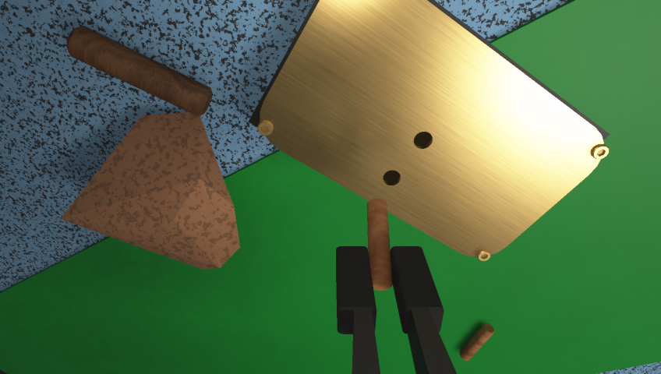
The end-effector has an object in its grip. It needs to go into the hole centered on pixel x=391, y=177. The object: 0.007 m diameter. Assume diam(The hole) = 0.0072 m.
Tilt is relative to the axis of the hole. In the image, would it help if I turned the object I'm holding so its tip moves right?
No

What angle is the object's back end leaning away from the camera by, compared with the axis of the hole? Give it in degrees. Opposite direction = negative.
20

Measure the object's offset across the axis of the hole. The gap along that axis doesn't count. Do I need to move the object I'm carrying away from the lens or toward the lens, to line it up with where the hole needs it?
I need to move it away from the lens.

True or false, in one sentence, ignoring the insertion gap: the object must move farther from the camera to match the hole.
True, it must move farther from the camera.

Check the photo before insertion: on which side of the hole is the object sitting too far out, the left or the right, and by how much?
The left, 6.9 mm

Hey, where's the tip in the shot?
(376, 203)

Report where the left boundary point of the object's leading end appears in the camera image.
(368, 204)

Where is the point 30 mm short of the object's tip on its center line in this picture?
(380, 283)

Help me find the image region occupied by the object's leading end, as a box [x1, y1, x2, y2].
[368, 198, 385, 208]

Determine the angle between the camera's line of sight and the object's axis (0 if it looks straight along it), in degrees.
53 degrees

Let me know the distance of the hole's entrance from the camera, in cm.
16.2 cm

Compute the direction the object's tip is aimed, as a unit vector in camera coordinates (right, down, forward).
[0.04, -0.78, 0.62]

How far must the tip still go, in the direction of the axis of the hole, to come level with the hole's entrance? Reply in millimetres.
25.5 mm

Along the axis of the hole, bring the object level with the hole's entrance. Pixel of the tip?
(373, 169)

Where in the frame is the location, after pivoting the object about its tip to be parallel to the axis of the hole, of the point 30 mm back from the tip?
(383, 261)

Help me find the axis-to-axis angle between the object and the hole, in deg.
20 degrees
